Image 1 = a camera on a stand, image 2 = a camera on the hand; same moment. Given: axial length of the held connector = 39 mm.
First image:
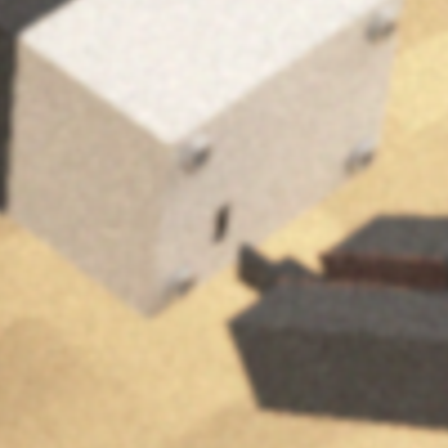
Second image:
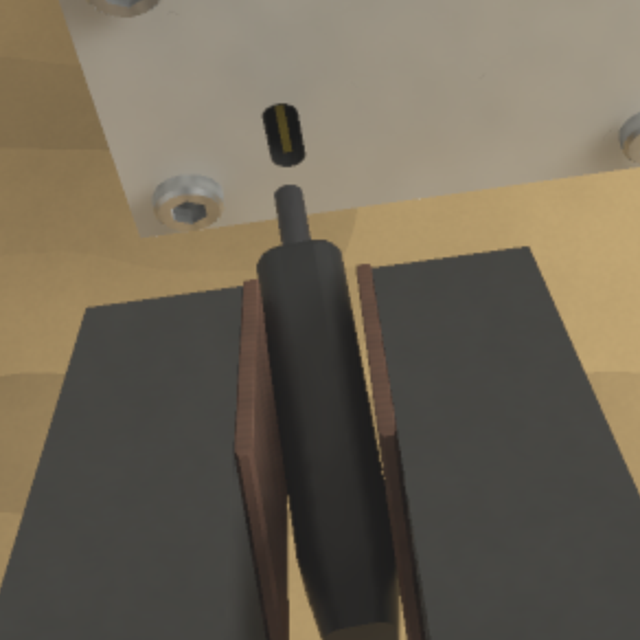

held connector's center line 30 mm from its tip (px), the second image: (342, 525)
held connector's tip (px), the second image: (291, 212)

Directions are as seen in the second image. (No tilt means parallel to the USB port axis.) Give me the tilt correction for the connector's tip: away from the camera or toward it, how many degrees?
Toward the camera, 2°

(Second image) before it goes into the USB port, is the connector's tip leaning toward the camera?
no
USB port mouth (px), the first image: (221, 224)

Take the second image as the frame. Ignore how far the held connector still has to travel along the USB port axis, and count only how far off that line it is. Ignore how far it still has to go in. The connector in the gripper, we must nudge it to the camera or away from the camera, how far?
To the camera, 4.6 mm.

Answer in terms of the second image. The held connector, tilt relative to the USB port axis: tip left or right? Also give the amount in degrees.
left, 2°

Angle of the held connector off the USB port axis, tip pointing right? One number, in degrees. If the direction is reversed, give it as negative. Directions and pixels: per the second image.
-2
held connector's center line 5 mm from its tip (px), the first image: (264, 276)
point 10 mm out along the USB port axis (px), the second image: (294, 229)
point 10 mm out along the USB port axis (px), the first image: (267, 257)
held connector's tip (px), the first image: (240, 261)
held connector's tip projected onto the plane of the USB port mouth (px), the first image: (217, 244)

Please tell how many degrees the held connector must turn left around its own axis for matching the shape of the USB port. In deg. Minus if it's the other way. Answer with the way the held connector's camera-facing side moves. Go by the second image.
0
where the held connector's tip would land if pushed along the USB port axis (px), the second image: (287, 167)
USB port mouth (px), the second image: (284, 136)
